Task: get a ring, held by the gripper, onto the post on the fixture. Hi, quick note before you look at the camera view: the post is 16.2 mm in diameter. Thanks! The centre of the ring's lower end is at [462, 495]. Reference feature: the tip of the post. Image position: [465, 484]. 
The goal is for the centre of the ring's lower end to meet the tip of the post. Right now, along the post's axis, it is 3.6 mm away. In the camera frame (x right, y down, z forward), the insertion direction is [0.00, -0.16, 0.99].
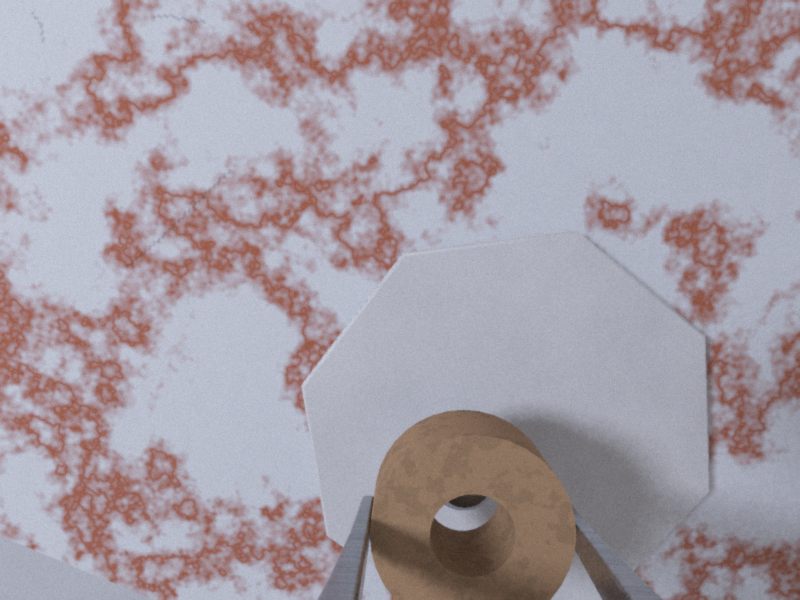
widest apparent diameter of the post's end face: 51 px
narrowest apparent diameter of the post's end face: 47 px
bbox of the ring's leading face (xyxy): [375, 410, 550, 578]
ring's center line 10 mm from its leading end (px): [468, 517]
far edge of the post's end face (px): [470, 507]
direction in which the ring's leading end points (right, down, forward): [0.01, -0.07, 1.00]
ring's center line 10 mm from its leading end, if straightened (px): [468, 522]
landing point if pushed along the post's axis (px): [460, 486]
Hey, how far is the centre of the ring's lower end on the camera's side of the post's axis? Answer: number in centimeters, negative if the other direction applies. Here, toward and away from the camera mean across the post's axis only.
-0.04
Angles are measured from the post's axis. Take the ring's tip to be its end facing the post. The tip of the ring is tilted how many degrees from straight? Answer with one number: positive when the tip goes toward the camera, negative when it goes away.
-5°
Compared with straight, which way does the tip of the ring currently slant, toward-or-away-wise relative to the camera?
Away from the camera
